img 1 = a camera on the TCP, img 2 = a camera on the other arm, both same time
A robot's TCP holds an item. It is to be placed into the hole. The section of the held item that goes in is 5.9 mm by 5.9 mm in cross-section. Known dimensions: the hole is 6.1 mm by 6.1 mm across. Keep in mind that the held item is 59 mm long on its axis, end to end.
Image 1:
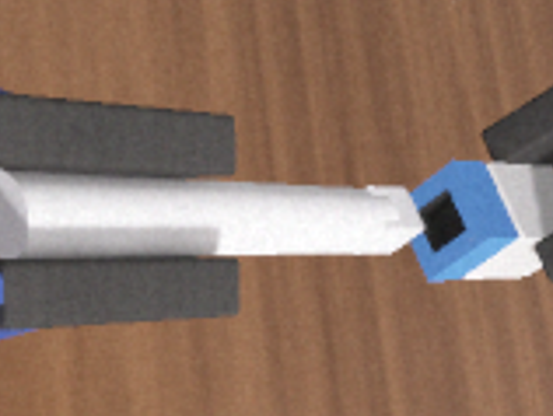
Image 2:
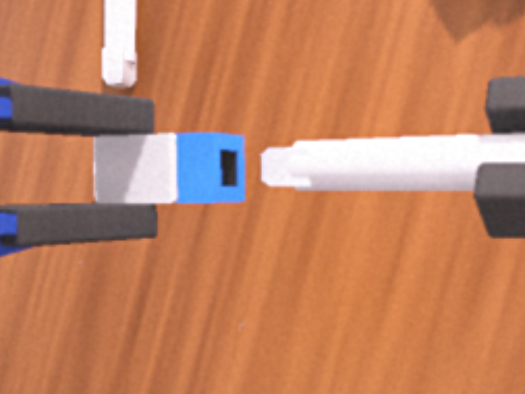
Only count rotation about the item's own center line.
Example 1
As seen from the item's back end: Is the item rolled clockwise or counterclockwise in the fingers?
counterclockwise
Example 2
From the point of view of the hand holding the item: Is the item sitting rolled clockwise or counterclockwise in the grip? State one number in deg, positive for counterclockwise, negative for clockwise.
29
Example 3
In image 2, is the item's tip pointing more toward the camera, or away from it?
away
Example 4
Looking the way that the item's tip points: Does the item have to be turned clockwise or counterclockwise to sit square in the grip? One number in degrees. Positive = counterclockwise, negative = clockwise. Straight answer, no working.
-29
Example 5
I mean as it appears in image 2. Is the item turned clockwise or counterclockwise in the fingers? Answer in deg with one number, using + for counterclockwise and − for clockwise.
29
